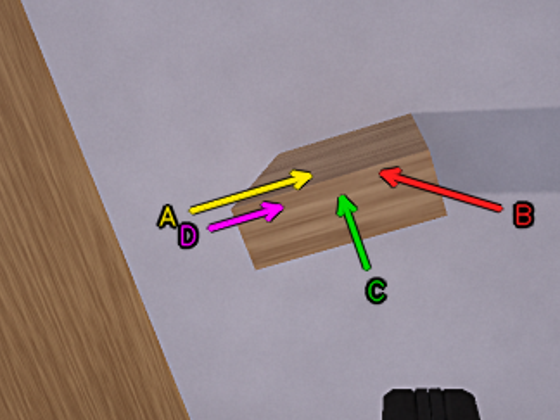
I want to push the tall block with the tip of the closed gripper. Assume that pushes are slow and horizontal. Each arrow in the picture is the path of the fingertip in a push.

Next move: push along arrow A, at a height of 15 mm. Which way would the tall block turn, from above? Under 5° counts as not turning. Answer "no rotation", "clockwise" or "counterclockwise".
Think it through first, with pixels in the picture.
The push goes from (192, 210) to (308, 175).
In the picture, it goes mostly right.
The center of mass is at (346, 178). Projected to the push's height, it's at (349, 163).
The push's line passes through the center of mass.
Pushing right, through the center of mass, slides it with almost no turn.
Answer: no rotation
